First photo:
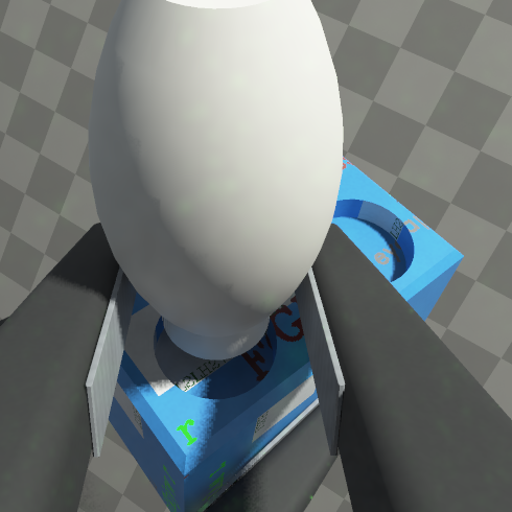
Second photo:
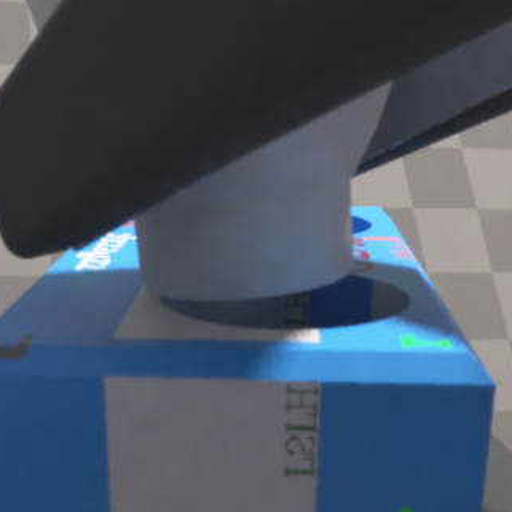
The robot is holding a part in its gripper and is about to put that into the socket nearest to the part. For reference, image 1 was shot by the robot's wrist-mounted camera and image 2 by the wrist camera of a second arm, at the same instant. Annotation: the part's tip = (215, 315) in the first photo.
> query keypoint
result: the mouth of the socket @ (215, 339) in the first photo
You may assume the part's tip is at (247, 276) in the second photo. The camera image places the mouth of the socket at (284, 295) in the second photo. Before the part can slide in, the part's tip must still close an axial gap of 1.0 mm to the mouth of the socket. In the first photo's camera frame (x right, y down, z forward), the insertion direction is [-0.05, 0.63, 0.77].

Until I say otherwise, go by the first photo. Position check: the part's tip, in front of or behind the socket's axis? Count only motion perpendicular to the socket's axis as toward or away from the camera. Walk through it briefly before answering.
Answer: The first photo: tip at (215, 315), socket at (215, 339)
The second photo: tip at (247, 276), socket at (284, 295)
Let g be the gap along the axis, d the offset away from the first photo's camera, and s the offset to the right in the first photo
s ≈ -0.2 mm
In the first photo it looks 4.3 mm out along the axis: 0.46 g + 0.89 d = 4.3
In the second photo it looks 1.6 mm out along the axis: 0.97 g + 0.16 d + 0.18 s = 1.6
Solving: g = 1.0 mm, d = 4.3 mm
Answer: behind
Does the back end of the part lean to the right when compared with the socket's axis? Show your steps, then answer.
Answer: Tip at (215, 315)
50 mm back along its center line: (216, 79)
If it were straight, that would be at (231, 102)
The difference has a component of 16.9 px to the left
At about 8.29 px/mm, that's 16.9 / 8.29 = 2.0 mm
Its back end leans asin(2.0 / 50) = 2° that way, so its tip points to the right
Answer: no
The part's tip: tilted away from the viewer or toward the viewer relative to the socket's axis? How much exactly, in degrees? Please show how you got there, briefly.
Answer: If it were straight, the part would be seen about 30° from end-on
It's seen about 35° from end-on
Its back end leans 35 - 30 = 5° away from the viewer, so its tip points toward the viewer
Answer: 5° toward
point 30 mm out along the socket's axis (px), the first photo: (223, 238)
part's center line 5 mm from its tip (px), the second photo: (242, 221)
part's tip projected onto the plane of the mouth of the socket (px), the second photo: (247, 287)
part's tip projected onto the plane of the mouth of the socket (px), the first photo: (215, 318)
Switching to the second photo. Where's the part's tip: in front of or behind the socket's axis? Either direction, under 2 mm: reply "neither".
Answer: behind
